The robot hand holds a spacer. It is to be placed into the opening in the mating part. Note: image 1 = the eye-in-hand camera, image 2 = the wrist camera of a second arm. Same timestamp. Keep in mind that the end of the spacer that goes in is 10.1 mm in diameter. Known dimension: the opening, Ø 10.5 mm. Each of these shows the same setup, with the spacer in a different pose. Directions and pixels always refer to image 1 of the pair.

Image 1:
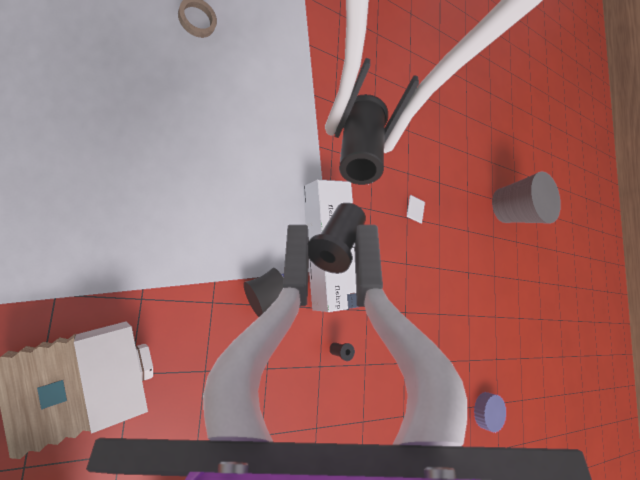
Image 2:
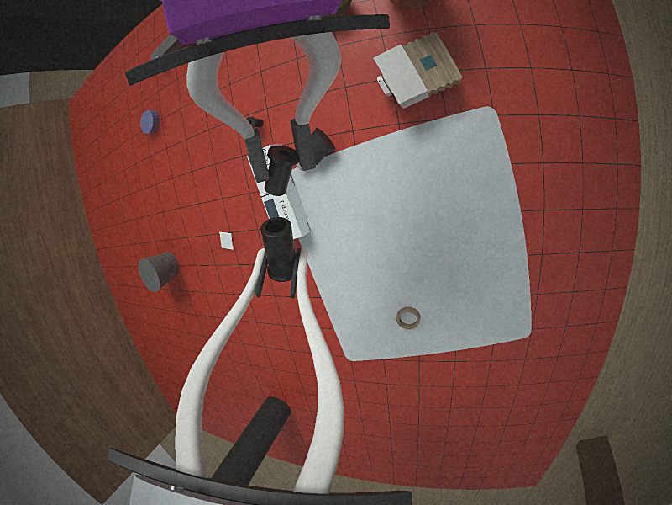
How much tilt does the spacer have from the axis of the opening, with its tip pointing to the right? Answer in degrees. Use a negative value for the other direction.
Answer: 17

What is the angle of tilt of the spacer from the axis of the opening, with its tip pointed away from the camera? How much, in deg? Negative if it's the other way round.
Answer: 7

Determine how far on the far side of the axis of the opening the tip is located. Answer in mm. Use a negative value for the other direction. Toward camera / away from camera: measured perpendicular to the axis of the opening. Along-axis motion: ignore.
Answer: 0.4

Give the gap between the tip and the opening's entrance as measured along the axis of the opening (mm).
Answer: 20.2

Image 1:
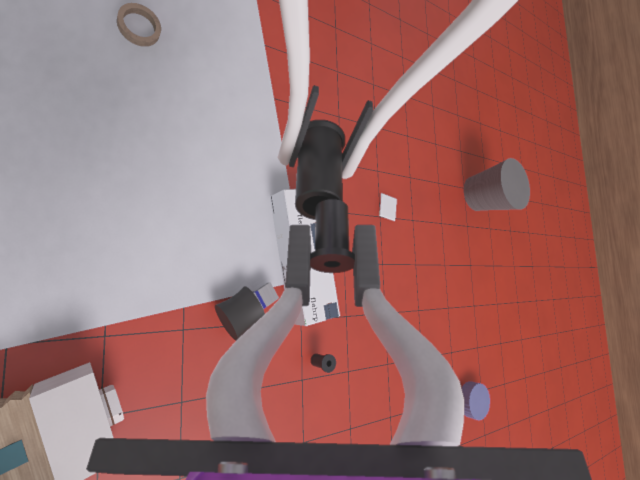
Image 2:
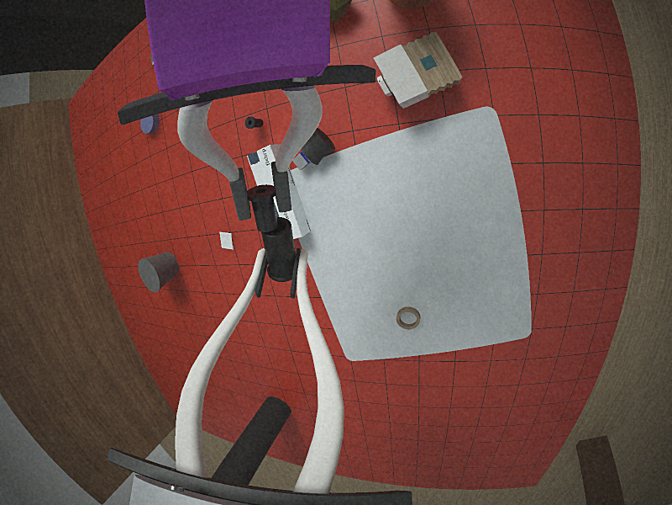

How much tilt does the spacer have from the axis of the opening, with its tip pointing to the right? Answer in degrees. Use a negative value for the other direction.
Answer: 0

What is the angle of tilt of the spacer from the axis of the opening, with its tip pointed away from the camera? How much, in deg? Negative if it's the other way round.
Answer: -7

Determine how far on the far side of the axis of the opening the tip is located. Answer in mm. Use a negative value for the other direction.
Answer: -1.8

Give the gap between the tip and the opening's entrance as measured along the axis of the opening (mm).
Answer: 2.2
